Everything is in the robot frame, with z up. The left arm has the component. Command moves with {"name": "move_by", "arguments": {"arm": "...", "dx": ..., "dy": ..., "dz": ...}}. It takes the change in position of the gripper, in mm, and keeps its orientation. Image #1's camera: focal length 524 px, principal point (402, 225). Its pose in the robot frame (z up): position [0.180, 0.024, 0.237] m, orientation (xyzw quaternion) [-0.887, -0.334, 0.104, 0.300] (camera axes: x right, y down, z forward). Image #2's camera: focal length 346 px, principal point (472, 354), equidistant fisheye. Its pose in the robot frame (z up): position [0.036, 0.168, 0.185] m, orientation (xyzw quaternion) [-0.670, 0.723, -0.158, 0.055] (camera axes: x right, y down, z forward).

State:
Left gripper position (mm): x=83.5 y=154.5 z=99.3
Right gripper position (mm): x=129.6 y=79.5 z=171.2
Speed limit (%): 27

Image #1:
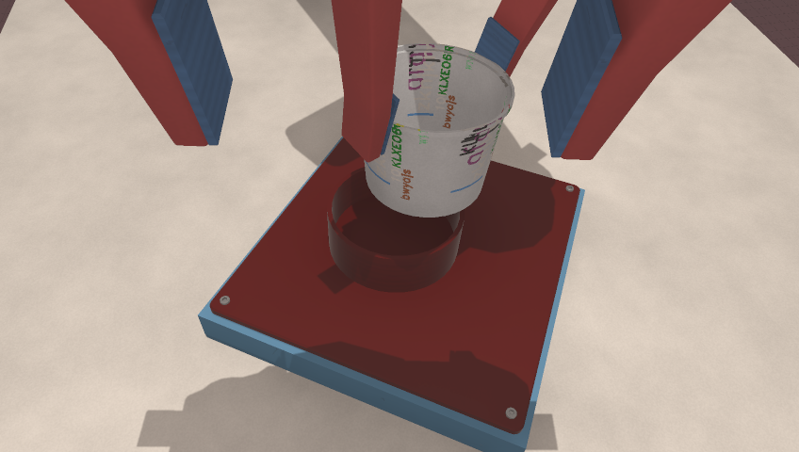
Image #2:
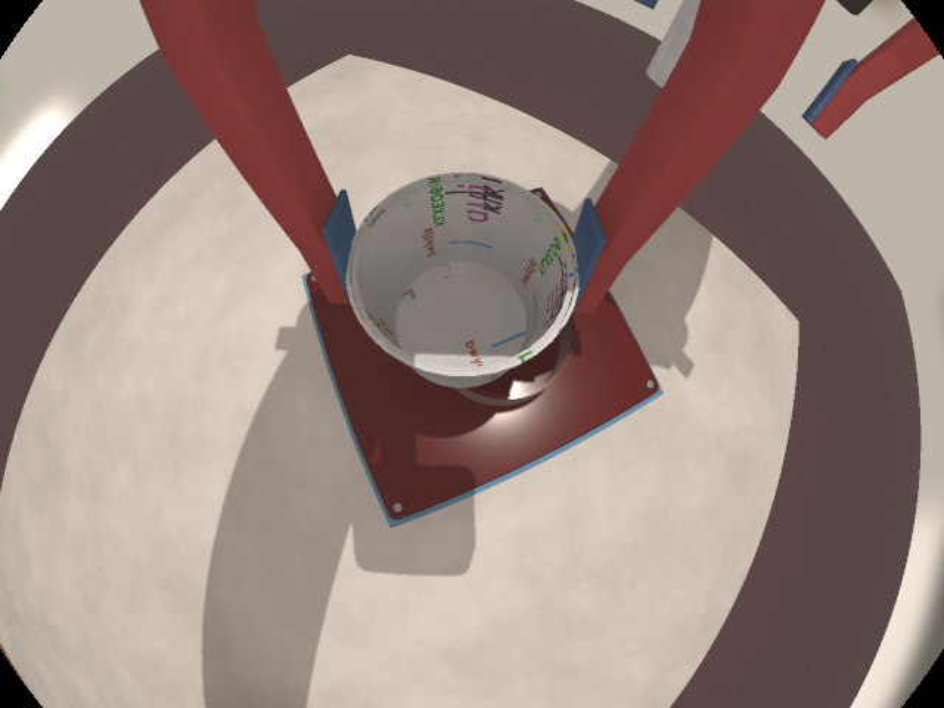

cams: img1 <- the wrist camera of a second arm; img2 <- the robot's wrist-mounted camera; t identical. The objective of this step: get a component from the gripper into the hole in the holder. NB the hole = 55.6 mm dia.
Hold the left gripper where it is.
{"name": "move_by", "arguments": {"arm": "left", "dx": 0.0, "dy": 0.0, "dz": 0.0}}

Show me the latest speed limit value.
27%
